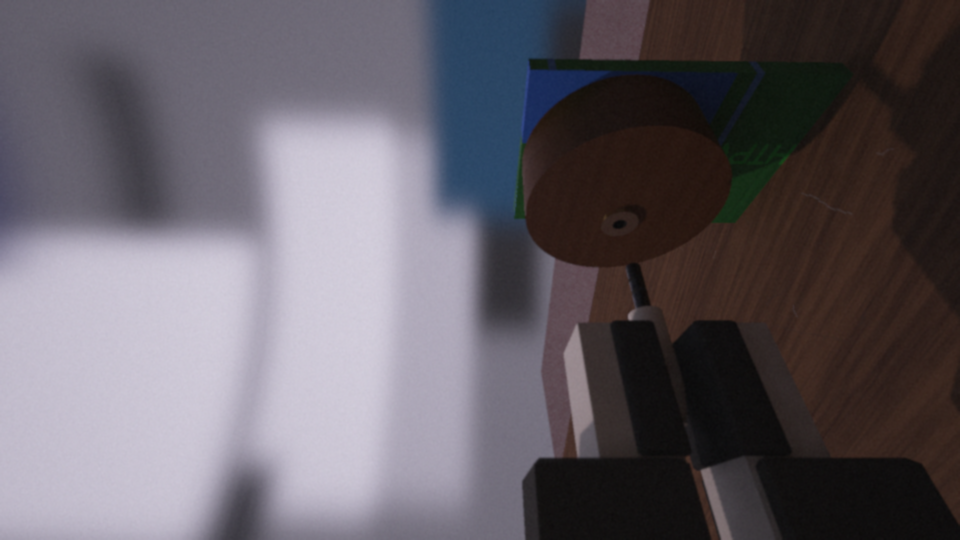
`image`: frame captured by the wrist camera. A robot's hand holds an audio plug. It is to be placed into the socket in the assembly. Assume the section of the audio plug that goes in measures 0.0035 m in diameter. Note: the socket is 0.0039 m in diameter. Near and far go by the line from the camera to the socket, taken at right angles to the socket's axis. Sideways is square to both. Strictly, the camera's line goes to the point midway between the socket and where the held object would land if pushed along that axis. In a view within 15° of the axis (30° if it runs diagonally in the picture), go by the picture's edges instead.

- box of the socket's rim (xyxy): [612, 219, 626, 229]
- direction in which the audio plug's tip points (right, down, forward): [0.02, -0.81, 0.58]
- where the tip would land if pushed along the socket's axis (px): (621, 223)
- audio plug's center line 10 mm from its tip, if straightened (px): (641, 299)
